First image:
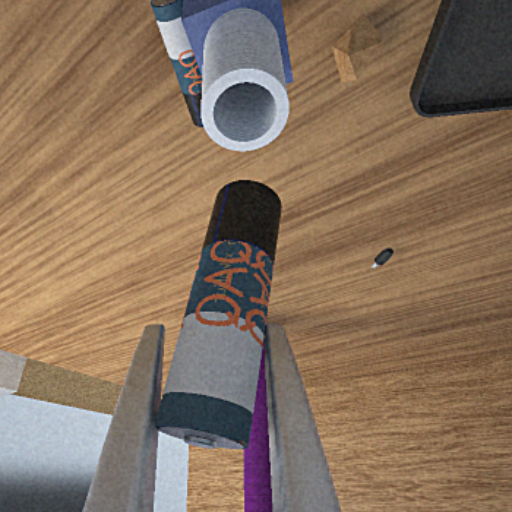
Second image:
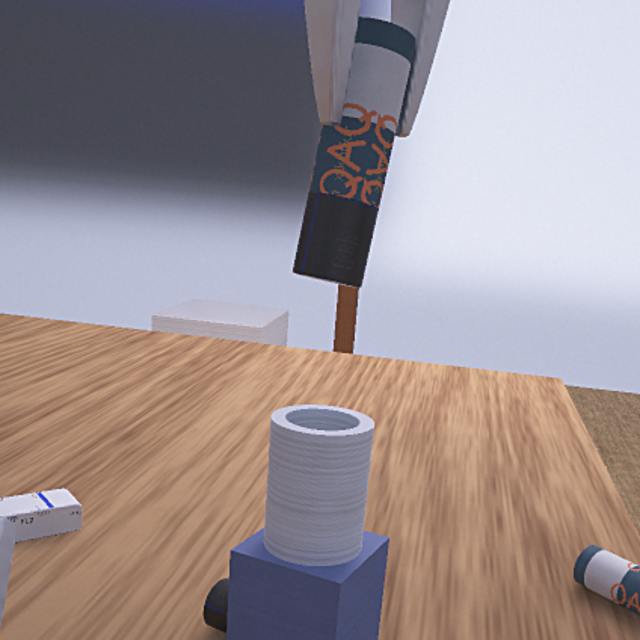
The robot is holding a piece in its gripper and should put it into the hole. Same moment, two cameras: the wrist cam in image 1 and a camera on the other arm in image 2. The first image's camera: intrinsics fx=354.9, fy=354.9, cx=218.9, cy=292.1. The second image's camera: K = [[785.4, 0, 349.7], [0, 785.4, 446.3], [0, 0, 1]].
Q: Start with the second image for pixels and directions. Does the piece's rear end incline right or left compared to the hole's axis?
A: Right
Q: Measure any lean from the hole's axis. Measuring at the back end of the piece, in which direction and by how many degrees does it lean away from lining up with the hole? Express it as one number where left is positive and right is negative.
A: -8°
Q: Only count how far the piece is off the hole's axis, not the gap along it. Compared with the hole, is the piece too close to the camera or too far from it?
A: Too far
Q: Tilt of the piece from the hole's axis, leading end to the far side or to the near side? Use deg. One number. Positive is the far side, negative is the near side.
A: -8
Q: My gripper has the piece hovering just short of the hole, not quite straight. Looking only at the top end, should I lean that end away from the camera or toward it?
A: Toward the camera.
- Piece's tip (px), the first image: (248, 205)
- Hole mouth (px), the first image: (244, 114)
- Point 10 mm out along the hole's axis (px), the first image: (245, 131)
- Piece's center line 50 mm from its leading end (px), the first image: (218, 353)
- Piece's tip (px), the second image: (326, 280)
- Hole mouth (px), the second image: (322, 419)
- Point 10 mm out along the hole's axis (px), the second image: (325, 387)
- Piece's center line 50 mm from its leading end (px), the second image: (364, 105)
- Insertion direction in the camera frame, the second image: [-0.09, 0.94, 0.32]
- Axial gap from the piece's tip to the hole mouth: 42.0 mm
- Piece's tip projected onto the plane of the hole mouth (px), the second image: (316, 416)
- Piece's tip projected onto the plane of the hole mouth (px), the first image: (243, 121)
